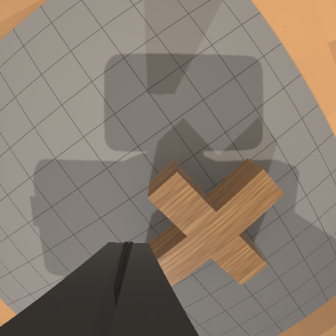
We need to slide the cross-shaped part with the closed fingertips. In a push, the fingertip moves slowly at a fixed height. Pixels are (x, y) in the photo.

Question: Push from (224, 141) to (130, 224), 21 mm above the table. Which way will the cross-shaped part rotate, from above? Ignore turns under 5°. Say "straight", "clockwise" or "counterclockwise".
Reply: counterclockwise
